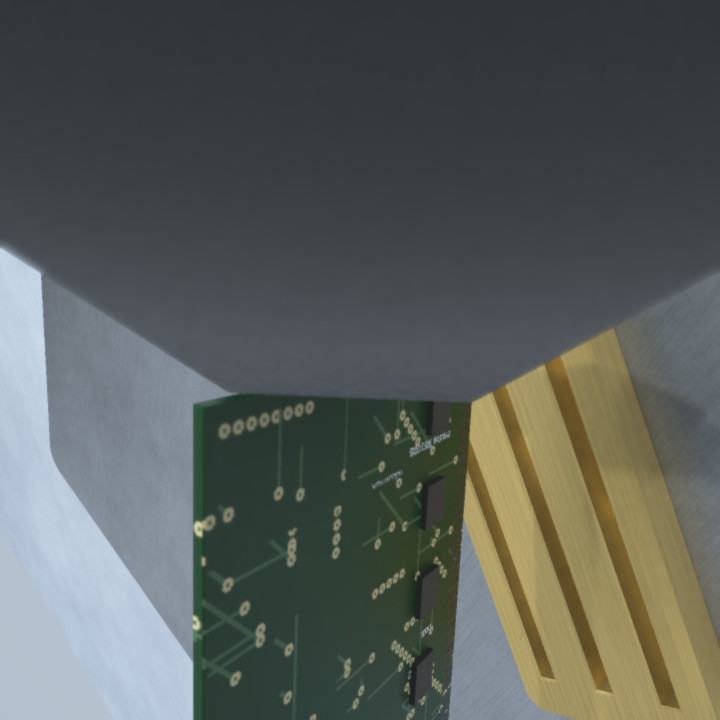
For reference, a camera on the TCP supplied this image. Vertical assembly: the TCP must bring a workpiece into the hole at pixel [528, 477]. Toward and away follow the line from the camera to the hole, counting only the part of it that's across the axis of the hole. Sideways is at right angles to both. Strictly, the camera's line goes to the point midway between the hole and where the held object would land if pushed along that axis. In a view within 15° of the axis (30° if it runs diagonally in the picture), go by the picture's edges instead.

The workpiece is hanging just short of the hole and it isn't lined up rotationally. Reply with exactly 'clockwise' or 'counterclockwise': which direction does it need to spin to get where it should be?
counterclockwise

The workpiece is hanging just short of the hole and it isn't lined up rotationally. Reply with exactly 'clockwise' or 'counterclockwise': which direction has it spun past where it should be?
clockwise

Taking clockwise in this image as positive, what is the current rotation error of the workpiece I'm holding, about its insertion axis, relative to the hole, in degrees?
+20°

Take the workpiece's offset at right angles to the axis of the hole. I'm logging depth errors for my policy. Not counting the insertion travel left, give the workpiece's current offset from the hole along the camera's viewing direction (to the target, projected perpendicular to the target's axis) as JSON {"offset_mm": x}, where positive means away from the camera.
{"offset_mm": 7.9}

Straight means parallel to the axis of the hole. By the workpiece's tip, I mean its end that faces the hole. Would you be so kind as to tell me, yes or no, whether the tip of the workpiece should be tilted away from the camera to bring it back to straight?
No

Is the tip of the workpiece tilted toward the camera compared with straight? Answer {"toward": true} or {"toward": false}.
{"toward": false}

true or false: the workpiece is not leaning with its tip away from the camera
false

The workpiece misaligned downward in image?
Yes

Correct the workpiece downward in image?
No

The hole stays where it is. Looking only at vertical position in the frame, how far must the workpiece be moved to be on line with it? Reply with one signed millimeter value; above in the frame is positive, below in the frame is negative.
+8.5 mm
